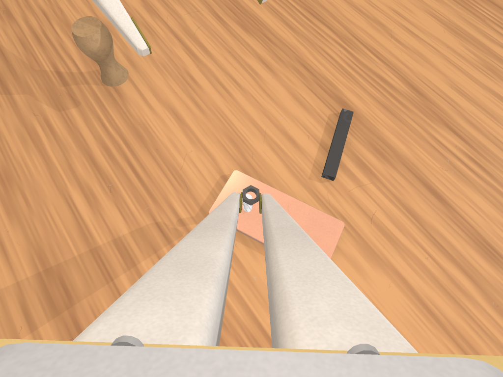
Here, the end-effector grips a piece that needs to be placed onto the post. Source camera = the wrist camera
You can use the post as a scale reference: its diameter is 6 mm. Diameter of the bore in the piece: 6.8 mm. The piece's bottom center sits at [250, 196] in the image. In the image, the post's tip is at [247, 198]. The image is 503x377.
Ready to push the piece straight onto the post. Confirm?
Not yet. Swing the piece's back end 3 degrees left, pivoting on its bottom. Shift the piece 1.9 mm left and 1.9 mm away from the camera. Then slide it straight on.

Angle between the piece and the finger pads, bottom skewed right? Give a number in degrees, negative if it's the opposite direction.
-3
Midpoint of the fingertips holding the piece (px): [250, 198]
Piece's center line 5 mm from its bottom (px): [251, 193]
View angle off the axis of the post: 21 degrees
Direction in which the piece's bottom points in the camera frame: [-0.07, 0.38, 0.92]
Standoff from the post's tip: 7.2 mm
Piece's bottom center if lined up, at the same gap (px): [247, 193]
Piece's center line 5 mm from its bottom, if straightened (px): [250, 193]
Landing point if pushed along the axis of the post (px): [250, 201]
